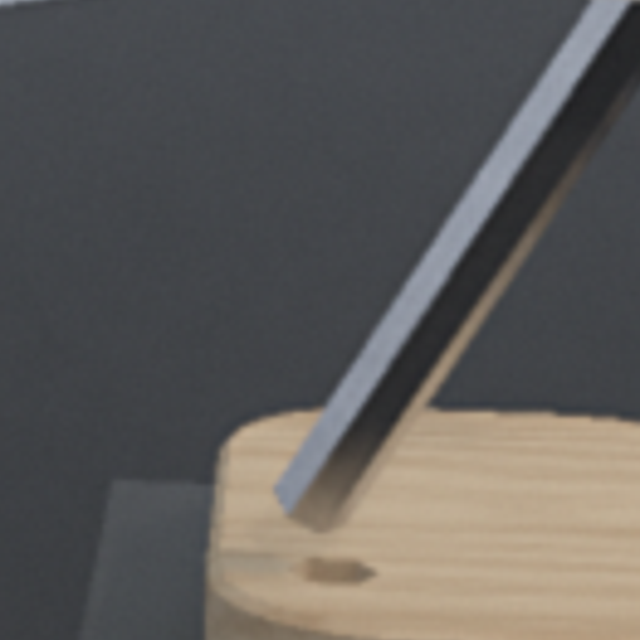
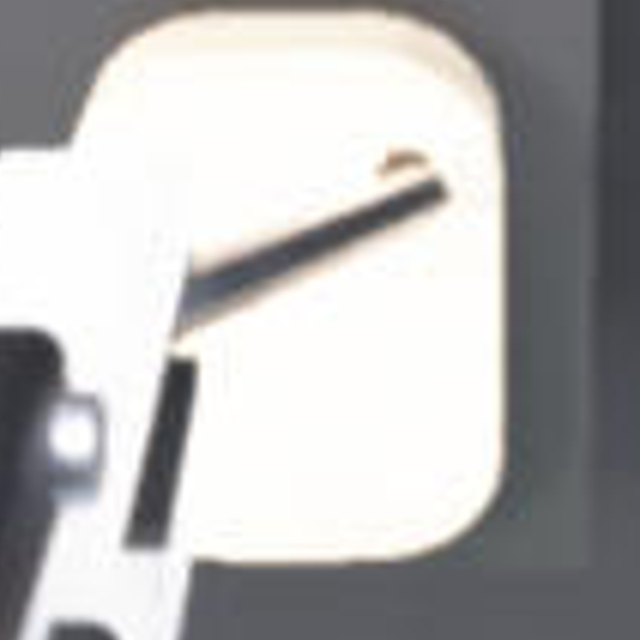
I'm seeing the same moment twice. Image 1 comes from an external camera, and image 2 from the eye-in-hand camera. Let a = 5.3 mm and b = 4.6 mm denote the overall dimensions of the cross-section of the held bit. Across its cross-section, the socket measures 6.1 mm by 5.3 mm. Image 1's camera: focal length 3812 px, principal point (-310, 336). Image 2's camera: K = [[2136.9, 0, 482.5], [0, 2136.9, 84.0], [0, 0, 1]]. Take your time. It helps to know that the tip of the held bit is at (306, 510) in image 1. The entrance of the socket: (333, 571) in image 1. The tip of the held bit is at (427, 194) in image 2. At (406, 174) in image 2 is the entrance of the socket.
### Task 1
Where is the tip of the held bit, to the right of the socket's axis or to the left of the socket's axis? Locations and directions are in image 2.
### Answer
right

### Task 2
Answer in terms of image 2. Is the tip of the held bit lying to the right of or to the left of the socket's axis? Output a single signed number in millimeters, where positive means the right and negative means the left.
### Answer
2

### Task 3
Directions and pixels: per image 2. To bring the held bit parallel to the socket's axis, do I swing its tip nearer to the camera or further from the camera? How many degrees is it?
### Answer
14° nearer

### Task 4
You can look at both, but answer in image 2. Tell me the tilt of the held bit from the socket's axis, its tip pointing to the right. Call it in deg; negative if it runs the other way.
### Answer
27

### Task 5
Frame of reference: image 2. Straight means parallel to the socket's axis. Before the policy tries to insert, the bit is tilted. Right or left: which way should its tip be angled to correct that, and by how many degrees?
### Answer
Left, 27 degrees
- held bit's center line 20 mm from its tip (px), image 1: (459, 280)
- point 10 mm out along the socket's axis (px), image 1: (339, 426)
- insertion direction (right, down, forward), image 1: [0.00, 0.97, 0.25]
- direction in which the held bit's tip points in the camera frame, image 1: [-0.40, 0.76, 0.52]
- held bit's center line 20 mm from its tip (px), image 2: (308, 245)
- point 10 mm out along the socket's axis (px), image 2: (404, 230)
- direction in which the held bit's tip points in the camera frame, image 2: [0.44, -0.15, 0.88]
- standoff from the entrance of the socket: 4 mm
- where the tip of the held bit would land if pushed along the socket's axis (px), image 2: (428, 171)
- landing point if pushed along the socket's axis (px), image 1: (303, 571)

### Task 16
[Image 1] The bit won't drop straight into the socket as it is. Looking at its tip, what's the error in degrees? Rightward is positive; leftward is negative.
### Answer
-27°

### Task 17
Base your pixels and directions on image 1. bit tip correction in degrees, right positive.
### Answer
27
